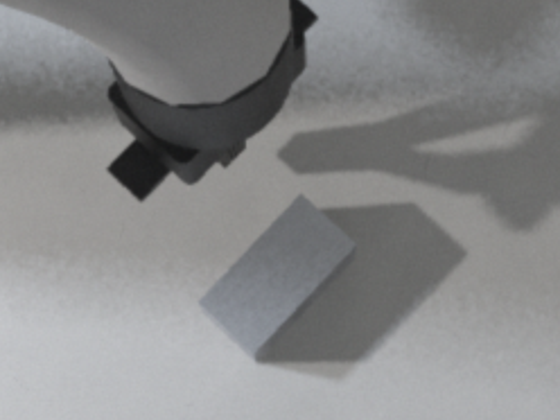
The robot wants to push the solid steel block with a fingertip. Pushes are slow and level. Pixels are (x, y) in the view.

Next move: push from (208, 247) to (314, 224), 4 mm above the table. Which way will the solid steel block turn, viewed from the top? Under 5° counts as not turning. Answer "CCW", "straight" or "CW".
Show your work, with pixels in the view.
In the view, it goes mostly right.
The center of mass is at (278, 279). Projected to the push's height, it's at (278, 284).
The push's line passes above the center of mass.
Pushing right, above the center of mass, turns it clockwise.
Answer: CW
